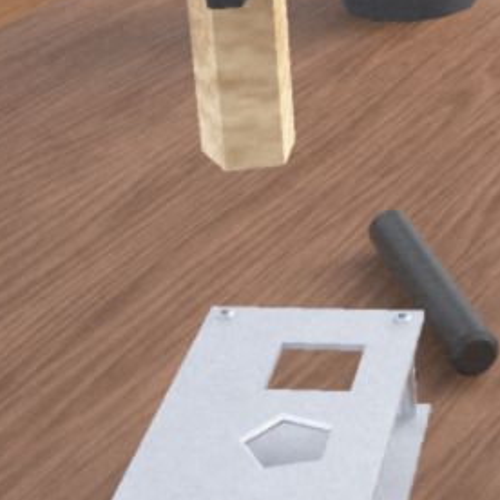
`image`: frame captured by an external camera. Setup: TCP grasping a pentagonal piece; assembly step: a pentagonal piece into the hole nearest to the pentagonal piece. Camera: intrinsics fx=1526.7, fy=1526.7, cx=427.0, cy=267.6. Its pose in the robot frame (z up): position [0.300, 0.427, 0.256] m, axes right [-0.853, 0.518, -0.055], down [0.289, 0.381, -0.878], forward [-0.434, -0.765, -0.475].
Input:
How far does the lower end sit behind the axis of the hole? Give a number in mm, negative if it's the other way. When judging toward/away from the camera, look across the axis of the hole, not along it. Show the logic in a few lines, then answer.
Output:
Lower end at [250, 151], hole at [287, 440]
Gap along the axis ≈ 81.1 mm
Pushed straight in, it lands at [285, 444]
Its miss has a component of 3.2 px toward the viewer
Scale that way ≈ 2.23 px/mm
Offset = 3.2 / 2.23 = 1.4 mm
=> -1.4
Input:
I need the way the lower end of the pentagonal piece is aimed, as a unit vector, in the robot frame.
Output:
[0.03, -0.03, -1.00]
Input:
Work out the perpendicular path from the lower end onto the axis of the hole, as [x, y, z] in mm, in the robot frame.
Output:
[-1.0, -1.1, 0.0]
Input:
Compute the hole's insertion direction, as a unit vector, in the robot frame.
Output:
[0.00, 0.00, -1.00]
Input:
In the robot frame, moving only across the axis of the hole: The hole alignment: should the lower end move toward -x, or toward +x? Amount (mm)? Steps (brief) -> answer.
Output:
Move to the right ≈ 0.5 mm, along [-0.92, 0.39, 0.00]
Move away from the viewer ≈ 1.4 mm, along [-0.39, -0.92, 0.00]
x: 0.5 × -0.92 + 1.4 × -0.39 = -1.0 mm
=> 1.0 mm -x
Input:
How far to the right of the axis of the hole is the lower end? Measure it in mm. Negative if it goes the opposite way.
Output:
-0.5
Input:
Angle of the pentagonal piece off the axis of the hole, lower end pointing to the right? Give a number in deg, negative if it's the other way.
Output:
-2
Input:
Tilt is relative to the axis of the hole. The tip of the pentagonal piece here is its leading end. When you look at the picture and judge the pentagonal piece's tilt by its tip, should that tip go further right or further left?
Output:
The tip should go further right.
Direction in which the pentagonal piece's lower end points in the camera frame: [0.02, 0.88, 0.48]
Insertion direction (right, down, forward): [0.06, 0.88, 0.48]
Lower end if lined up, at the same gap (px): [252, 149]
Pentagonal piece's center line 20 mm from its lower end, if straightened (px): [240, 69]
